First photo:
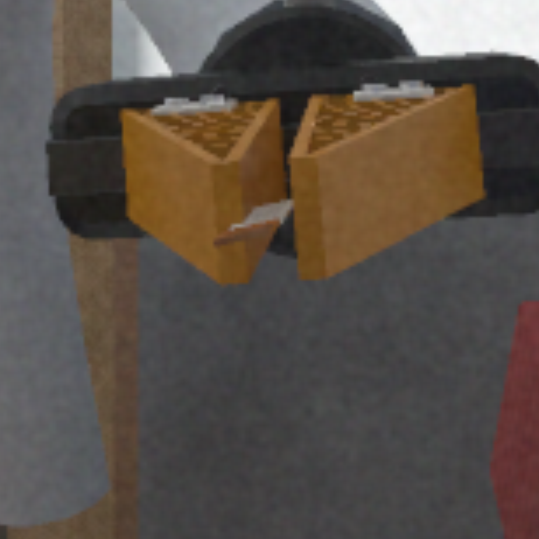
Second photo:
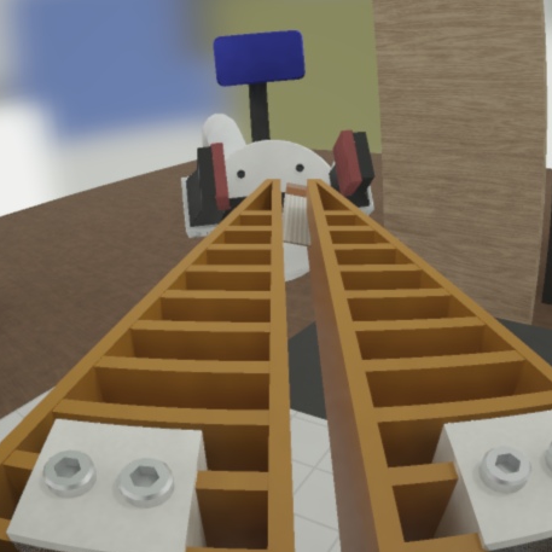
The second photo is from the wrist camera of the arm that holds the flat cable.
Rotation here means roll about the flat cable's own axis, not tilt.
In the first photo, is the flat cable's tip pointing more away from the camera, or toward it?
toward

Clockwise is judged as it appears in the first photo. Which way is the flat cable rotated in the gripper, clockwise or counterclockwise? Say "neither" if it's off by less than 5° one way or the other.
counterclockwise
